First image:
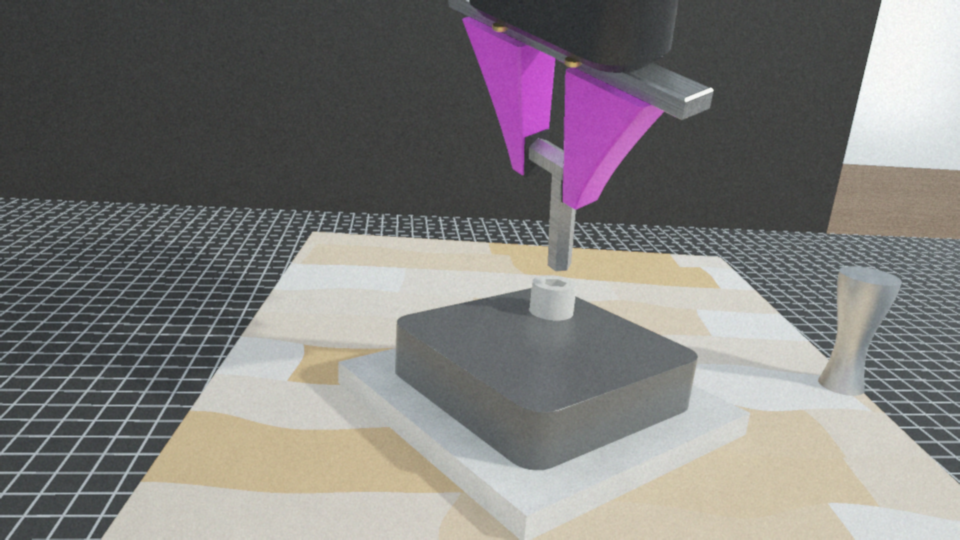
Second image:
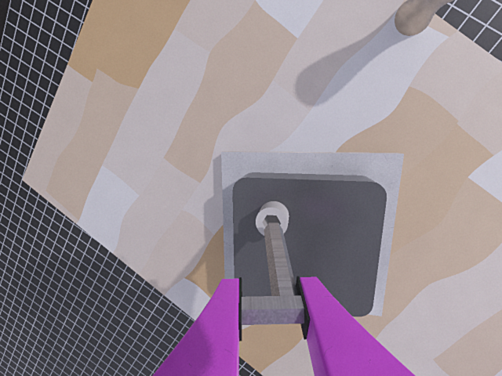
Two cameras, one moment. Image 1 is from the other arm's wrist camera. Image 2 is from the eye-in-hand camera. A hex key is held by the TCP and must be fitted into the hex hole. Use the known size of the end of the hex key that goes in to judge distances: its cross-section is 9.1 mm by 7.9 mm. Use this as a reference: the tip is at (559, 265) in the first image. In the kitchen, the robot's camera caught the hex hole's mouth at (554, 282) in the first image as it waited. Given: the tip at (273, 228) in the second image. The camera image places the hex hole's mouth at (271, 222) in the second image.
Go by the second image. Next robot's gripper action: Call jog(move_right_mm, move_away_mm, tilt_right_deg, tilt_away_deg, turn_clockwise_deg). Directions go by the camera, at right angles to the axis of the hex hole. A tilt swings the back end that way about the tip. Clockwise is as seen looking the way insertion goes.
jog(-1.5, 0.3, -16, -13, -1)
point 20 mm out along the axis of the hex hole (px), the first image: (560, 231)
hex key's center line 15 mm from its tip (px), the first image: (561, 232)
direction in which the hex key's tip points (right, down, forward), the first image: [0.01, 0.77, 0.63]
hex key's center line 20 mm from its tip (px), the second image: (278, 259)
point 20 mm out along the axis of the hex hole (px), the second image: (266, 239)
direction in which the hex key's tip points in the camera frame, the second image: [-0.02, -0.47, 0.88]
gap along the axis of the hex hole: 0.73 cm
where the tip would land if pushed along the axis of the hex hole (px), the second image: (274, 223)
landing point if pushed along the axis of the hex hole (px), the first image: (557, 284)
